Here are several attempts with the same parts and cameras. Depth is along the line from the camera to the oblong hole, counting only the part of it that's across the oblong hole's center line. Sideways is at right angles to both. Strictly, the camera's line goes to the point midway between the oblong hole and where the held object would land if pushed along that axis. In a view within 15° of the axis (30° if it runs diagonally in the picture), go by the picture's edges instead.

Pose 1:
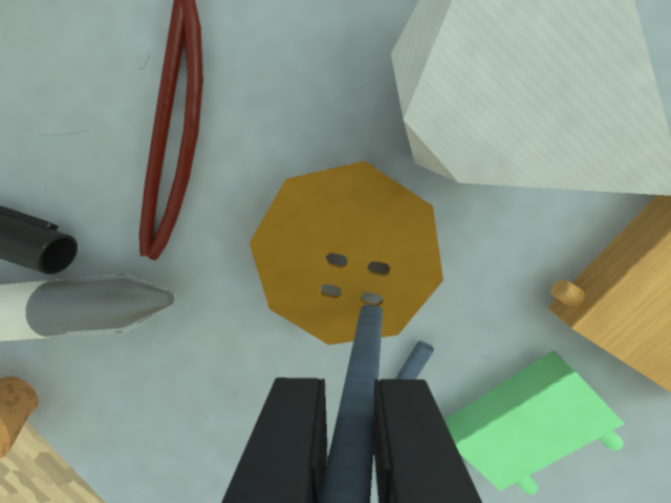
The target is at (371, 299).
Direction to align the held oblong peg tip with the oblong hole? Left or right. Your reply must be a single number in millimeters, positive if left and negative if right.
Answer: -0.3
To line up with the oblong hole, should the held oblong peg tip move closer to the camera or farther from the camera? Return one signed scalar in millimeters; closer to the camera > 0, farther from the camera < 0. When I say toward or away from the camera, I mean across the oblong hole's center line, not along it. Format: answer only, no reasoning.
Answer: 1.5
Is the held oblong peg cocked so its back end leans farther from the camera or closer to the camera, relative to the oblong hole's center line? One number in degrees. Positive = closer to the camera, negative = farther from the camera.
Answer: 2
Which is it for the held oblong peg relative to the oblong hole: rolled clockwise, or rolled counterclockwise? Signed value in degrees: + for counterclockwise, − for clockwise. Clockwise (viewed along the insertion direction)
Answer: 11
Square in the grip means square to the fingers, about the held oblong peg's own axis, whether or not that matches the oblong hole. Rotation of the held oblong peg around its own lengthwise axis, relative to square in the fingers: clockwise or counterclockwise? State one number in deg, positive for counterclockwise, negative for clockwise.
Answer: 0
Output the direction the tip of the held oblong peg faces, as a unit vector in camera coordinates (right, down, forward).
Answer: [0.19, -0.25, 0.95]

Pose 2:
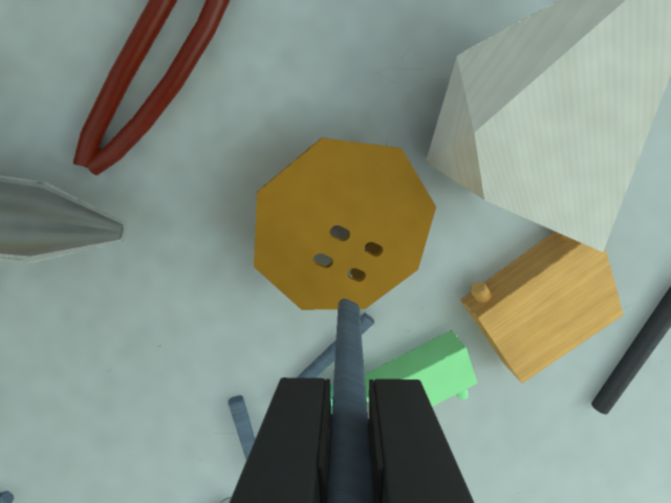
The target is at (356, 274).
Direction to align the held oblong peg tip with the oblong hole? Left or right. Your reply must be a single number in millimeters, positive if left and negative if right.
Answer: -7.2
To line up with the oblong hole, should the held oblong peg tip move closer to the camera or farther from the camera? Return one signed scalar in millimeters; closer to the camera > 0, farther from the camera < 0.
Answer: 0.9
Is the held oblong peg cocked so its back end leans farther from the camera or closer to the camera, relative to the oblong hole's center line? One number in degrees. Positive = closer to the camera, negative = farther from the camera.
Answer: 14
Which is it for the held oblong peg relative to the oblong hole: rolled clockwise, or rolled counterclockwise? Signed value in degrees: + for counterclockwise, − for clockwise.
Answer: 4
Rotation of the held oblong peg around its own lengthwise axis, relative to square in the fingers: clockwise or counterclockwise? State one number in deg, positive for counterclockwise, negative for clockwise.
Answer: -28
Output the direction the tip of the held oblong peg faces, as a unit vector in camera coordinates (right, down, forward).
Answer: [0.05, -0.28, 0.96]

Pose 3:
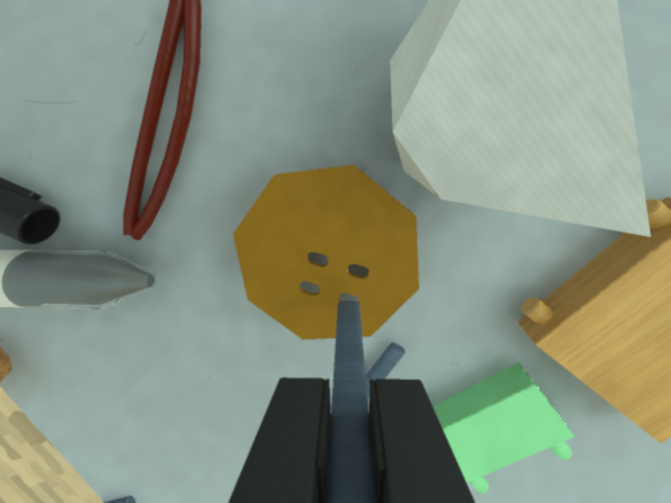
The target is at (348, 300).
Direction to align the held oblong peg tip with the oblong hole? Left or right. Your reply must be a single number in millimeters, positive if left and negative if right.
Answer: 0.2
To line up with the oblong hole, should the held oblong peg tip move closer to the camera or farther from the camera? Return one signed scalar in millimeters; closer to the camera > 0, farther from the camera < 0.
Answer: -1.2
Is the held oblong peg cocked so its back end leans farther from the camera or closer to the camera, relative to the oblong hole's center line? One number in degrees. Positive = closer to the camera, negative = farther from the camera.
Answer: 2
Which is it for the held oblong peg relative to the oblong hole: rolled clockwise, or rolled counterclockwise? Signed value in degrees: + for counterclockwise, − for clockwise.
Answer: 17
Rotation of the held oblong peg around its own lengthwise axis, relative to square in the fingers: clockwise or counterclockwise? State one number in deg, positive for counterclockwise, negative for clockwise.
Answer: 0
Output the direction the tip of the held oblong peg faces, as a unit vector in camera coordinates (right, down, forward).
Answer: [0.05, -0.28, 0.96]

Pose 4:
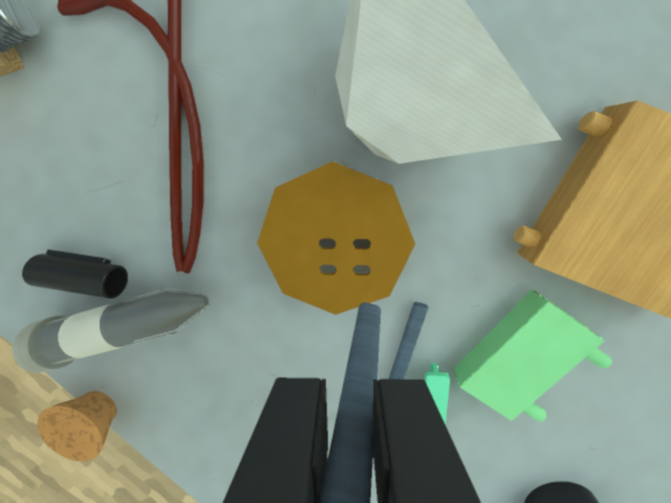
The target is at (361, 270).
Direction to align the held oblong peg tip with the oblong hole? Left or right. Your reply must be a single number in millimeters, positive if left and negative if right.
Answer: 2.9
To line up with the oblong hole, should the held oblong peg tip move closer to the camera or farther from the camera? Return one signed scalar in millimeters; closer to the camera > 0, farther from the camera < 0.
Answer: 2.1
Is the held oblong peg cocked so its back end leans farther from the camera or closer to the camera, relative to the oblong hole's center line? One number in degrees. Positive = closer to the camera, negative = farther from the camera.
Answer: 1
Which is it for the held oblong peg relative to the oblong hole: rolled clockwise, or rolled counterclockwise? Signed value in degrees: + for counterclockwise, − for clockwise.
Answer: -12
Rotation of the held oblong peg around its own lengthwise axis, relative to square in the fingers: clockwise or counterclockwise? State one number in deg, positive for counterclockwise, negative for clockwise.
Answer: -12
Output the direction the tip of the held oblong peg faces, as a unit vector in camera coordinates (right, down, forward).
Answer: [0.18, -0.26, 0.95]

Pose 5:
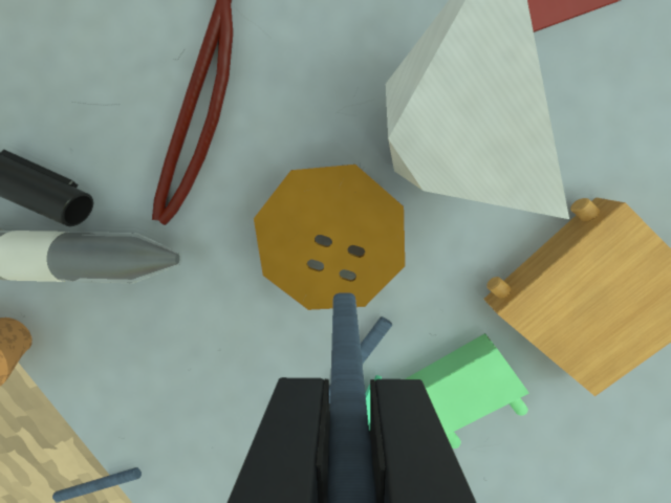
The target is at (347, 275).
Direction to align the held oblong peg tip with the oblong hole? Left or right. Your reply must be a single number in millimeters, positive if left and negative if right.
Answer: -1.2
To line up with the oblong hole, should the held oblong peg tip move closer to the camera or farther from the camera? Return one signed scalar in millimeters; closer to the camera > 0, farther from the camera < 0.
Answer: -4.4
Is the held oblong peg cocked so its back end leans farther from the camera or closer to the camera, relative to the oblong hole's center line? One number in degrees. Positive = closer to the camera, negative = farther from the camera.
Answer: -4
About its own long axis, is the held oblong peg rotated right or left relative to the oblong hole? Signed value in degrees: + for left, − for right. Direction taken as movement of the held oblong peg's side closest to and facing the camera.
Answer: 19
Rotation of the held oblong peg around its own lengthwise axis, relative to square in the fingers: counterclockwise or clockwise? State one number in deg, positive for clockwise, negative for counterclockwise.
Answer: 0
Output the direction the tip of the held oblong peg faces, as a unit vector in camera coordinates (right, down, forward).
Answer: [0.02, -0.34, 0.94]

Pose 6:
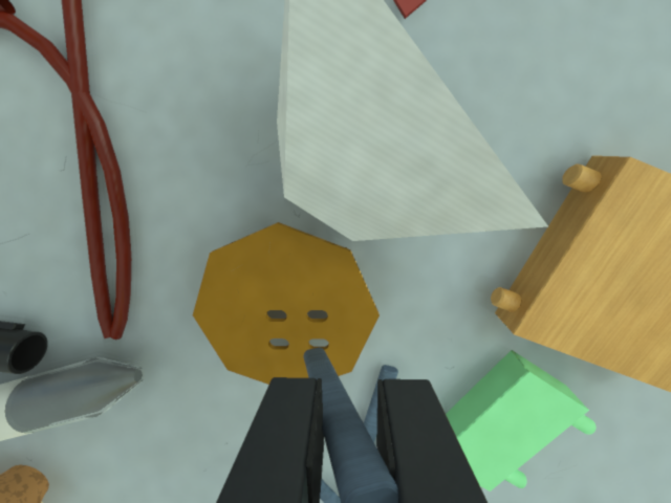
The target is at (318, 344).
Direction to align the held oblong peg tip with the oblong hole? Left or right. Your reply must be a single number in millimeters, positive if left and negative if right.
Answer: -0.8
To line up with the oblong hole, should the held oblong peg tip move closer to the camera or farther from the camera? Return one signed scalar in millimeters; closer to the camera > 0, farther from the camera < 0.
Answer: -1.4
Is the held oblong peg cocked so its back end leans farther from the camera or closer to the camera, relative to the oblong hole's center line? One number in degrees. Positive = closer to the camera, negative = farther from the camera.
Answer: 24
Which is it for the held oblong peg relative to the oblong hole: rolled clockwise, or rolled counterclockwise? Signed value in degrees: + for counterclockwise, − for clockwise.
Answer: 6
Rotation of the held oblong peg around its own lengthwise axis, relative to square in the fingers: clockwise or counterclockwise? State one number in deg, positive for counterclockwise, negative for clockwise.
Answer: 8
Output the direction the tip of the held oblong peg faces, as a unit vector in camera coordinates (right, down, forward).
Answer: [-0.16, 0.09, 0.98]

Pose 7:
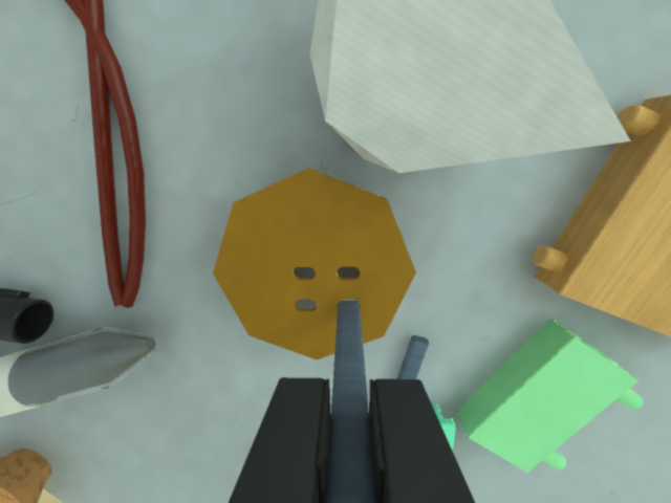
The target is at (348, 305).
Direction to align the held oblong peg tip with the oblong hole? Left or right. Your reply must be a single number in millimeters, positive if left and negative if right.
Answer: 0.0
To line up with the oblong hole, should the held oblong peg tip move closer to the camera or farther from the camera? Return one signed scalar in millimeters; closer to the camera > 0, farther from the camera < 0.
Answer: 0.0
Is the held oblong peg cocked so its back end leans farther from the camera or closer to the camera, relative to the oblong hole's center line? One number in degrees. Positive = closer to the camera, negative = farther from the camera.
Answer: 0
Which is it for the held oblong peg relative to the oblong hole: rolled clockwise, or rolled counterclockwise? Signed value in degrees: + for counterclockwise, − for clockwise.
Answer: 0
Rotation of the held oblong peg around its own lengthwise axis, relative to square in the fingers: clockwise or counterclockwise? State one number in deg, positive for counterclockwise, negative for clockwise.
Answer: 0
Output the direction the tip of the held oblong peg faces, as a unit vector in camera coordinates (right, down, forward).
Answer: [0.05, -0.28, 0.96]
